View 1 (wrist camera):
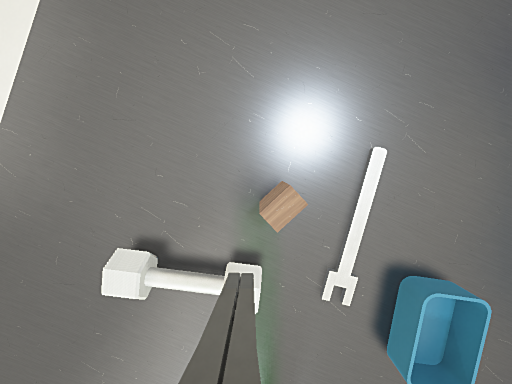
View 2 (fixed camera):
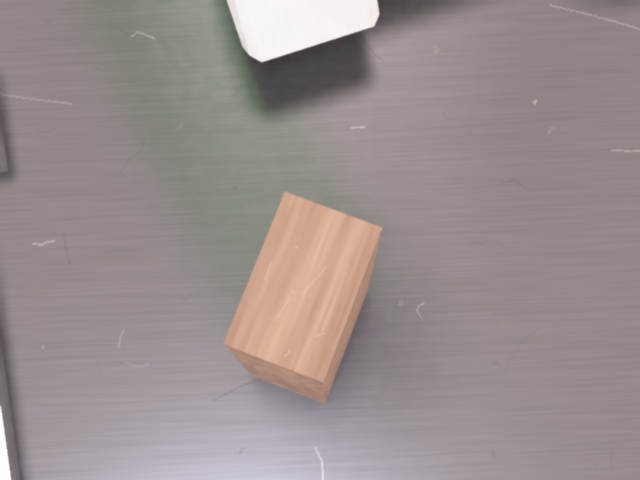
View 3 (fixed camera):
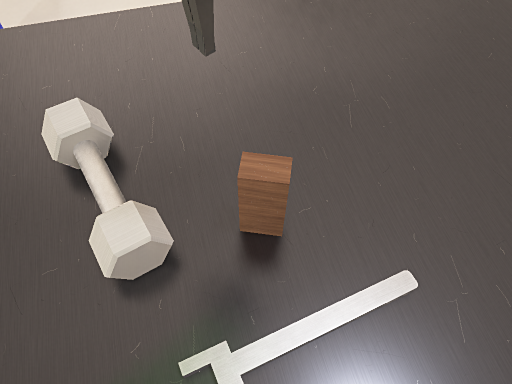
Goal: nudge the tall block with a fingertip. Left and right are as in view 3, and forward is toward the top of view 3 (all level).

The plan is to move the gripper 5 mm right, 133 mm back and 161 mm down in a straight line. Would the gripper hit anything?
No
